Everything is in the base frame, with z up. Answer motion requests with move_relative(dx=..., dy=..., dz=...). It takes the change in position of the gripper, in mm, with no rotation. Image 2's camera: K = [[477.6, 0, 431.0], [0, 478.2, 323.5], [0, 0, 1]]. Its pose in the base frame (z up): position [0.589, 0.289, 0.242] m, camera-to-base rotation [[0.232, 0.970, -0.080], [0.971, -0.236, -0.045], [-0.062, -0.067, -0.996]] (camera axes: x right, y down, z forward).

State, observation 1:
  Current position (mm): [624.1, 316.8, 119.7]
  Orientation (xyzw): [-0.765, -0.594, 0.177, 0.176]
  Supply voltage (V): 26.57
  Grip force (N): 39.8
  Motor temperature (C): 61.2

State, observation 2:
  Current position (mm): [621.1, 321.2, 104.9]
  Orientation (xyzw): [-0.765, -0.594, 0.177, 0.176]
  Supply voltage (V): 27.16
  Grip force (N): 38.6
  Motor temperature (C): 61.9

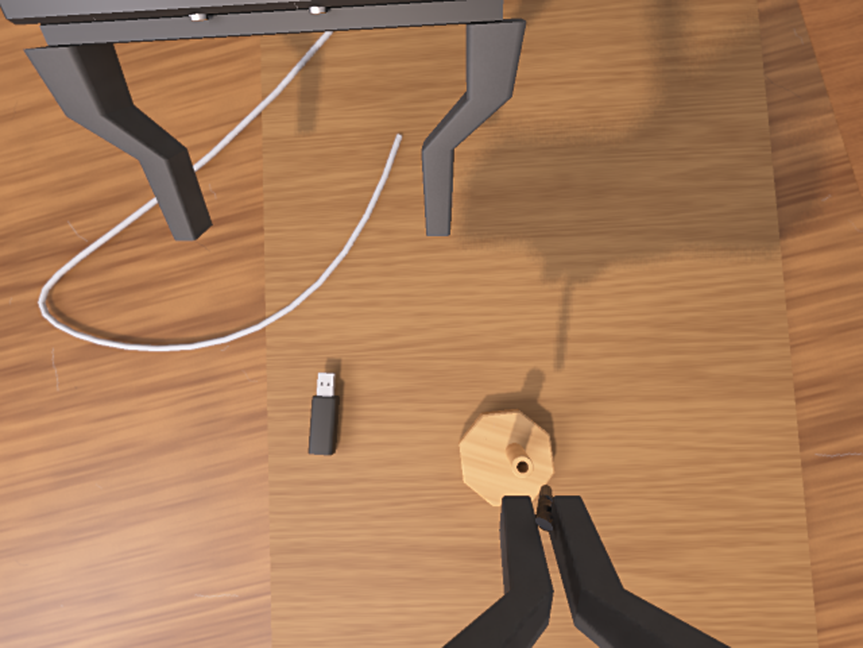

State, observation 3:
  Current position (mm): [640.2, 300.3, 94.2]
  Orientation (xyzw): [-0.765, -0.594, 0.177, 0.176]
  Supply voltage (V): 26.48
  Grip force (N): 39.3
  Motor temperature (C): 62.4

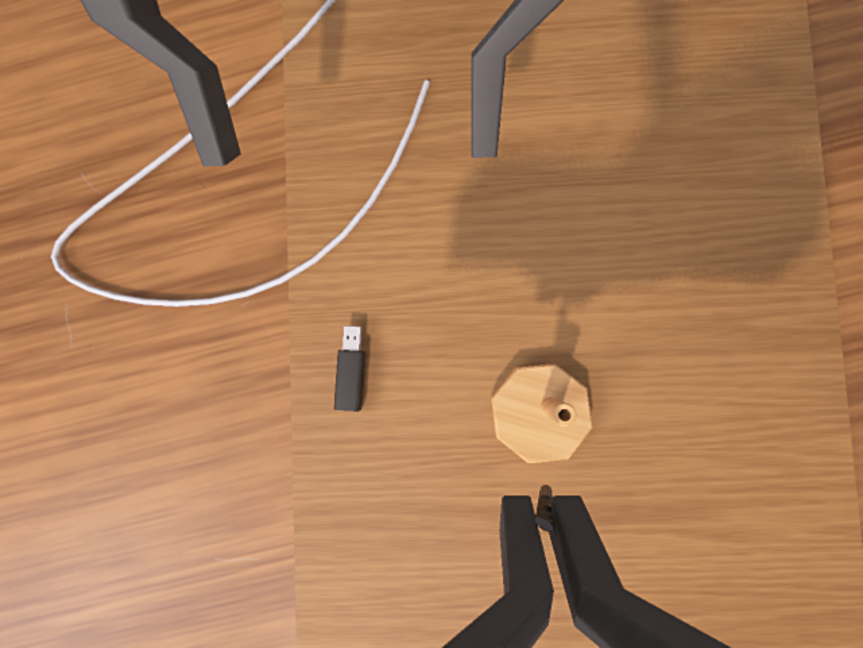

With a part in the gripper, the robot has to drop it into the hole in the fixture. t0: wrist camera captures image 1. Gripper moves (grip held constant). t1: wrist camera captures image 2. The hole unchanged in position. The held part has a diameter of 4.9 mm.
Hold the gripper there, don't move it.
move_relative(dx=0.0, dy=0.0, dz=0.0)
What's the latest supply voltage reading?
26.48 V
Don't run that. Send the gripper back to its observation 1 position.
move_relative(dx=-16.1, dy=16.5, dz=25.5)
